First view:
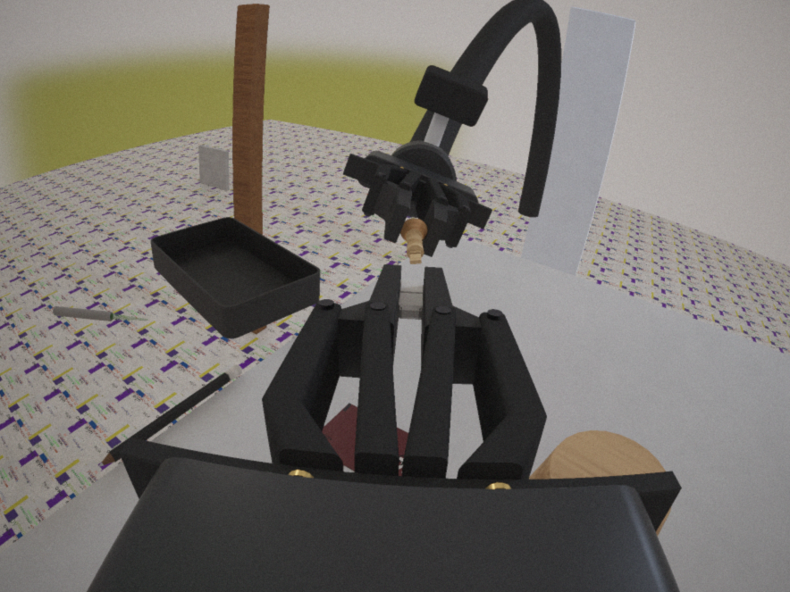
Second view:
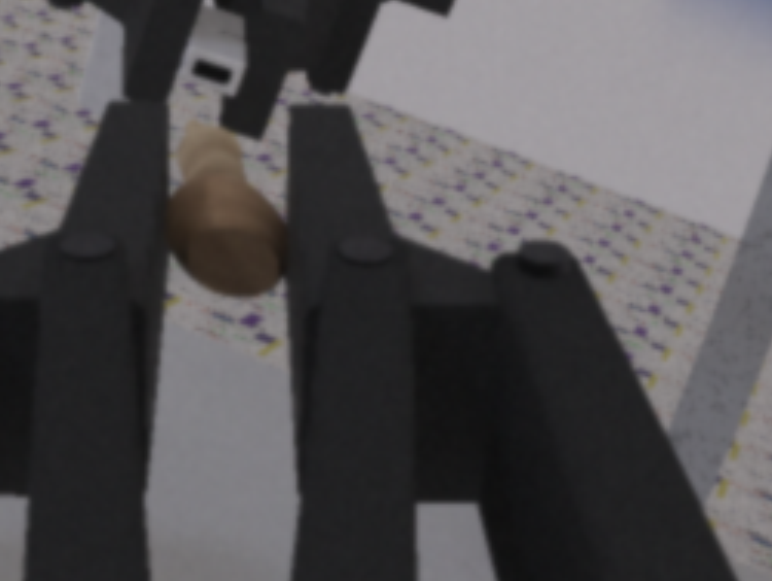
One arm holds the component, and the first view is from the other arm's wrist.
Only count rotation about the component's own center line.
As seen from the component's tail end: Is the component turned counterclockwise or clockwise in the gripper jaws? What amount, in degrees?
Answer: Clockwise, 26 deg
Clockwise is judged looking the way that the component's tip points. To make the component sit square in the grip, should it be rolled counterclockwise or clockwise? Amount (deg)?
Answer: Counterclockwise, 26 deg
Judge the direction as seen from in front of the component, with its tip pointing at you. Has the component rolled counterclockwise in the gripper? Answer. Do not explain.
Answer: Yes
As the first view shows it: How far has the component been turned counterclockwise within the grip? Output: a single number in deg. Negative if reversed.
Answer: 26
